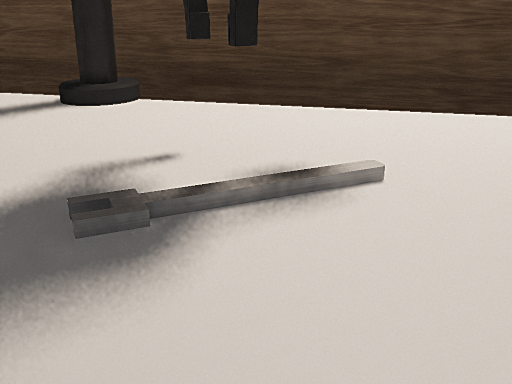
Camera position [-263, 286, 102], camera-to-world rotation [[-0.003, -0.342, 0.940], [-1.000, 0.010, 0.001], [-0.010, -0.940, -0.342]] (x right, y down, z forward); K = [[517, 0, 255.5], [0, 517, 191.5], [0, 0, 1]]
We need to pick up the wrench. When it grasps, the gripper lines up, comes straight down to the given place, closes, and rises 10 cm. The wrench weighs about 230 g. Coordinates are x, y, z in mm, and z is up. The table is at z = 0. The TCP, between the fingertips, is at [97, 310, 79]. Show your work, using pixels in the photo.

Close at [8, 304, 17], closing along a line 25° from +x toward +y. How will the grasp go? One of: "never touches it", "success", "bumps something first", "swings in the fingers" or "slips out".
Open fingertips: [202, 155] and [247, 188]
Their height above the table: 17 mm
Way in: clear.
Between the pads: nothing. They close 8 mm short of it.
Answer: never touches it
